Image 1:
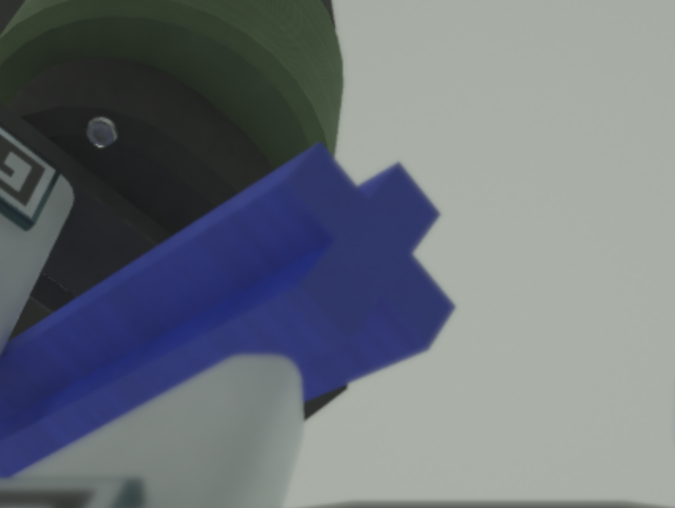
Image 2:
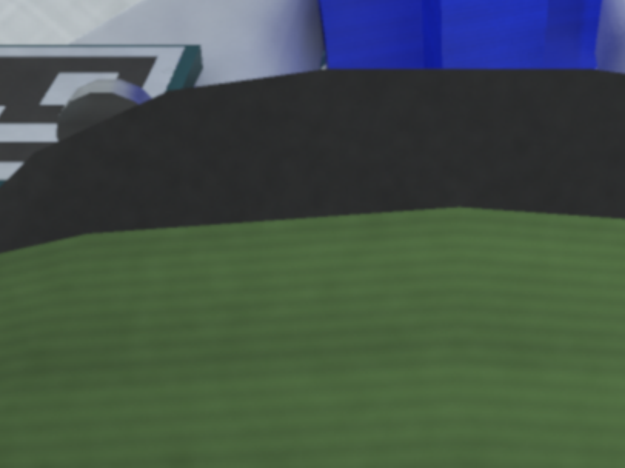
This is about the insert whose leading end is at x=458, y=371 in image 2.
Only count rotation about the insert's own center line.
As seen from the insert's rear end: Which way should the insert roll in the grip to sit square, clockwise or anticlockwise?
clockwise
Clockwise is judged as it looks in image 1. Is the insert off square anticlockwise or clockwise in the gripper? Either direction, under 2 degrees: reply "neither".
clockwise
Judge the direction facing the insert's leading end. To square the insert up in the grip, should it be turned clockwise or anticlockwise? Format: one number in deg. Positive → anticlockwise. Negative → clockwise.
13
